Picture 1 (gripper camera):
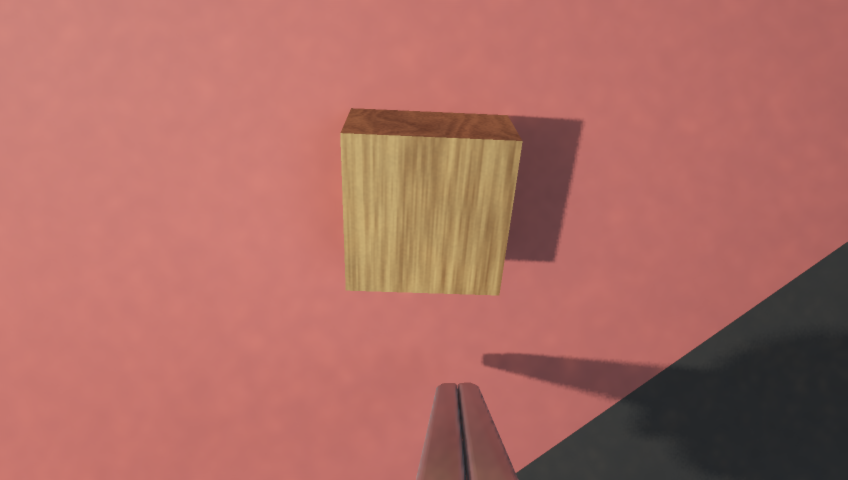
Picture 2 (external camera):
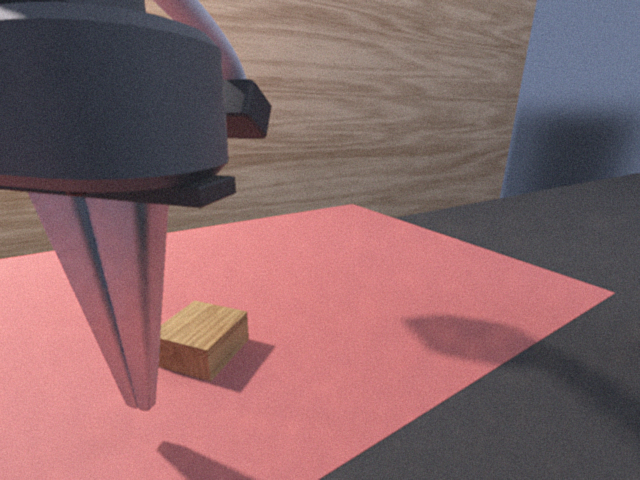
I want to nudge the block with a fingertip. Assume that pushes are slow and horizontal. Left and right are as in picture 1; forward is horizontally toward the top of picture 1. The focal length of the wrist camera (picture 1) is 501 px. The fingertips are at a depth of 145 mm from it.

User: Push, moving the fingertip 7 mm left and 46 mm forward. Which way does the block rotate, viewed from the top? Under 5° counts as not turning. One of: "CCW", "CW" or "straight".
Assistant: straight

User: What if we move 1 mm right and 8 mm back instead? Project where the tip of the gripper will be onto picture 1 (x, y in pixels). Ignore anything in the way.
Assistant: (458, 408)

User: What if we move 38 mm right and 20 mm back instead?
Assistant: (577, 434)

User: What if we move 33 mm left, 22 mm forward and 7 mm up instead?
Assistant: (330, 346)
